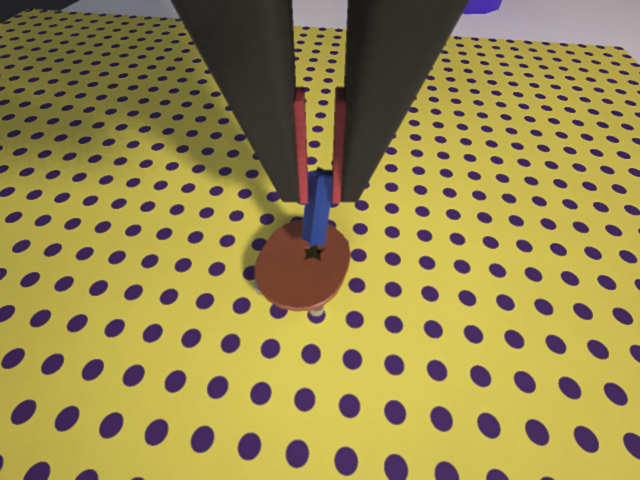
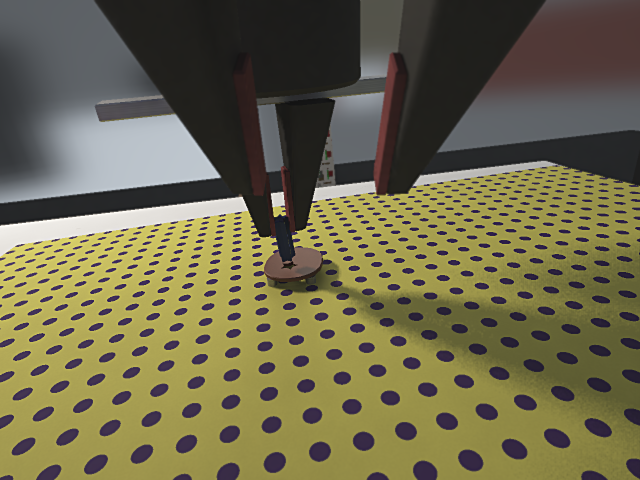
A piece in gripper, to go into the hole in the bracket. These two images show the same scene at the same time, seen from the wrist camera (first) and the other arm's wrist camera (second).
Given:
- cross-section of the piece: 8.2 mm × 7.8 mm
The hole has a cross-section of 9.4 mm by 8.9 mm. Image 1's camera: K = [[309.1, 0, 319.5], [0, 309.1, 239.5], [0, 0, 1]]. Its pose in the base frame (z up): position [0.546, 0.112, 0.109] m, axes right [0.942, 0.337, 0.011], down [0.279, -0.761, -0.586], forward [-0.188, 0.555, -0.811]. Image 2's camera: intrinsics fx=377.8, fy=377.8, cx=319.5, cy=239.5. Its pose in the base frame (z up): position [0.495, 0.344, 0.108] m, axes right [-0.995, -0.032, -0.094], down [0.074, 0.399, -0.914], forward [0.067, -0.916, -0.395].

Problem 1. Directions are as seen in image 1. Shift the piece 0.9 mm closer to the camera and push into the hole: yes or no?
No. Swing the piece's top 6° left and 15° closer to the camera, pivoting on its tip. Turn it 21° clockwise, as seen from its top. Then make that move, and slide it straight in.
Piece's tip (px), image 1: (314,240)
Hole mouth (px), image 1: (313,250)
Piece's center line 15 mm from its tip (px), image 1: (318,203)
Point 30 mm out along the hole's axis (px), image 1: (312,189)
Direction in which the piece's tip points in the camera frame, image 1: [-0.11, 0.78, 0.62]
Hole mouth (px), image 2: (289,265)
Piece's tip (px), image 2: (287,258)
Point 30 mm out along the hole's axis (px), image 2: (281,211)
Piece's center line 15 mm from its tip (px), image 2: (283,235)
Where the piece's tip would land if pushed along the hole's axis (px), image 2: (288,266)
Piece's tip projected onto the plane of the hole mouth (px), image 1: (314,248)
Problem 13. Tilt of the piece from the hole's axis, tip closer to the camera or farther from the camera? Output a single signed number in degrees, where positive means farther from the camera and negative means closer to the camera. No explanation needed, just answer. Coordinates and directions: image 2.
16
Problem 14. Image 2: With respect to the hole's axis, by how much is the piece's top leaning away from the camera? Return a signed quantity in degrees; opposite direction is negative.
-16
